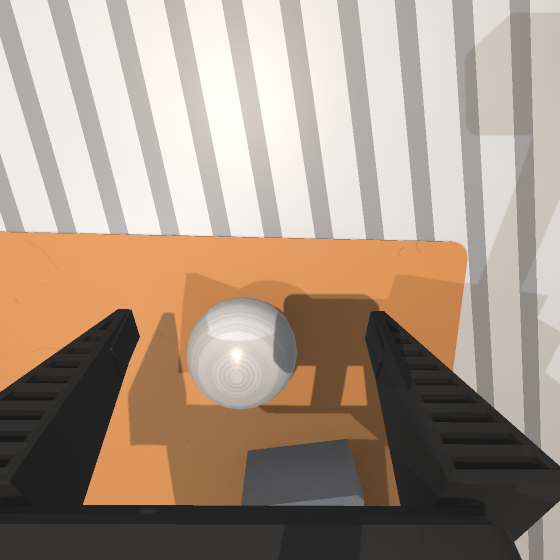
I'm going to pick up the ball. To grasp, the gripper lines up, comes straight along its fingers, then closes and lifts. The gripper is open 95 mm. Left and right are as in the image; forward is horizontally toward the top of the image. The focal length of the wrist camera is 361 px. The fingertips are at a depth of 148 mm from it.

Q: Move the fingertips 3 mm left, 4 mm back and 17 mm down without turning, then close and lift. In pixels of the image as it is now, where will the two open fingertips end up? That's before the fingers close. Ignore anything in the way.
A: (143, 319) and (350, 321)

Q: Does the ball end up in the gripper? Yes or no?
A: Yes

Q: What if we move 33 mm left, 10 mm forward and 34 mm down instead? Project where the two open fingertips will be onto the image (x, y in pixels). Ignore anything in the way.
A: (94, 281) and (286, 282)
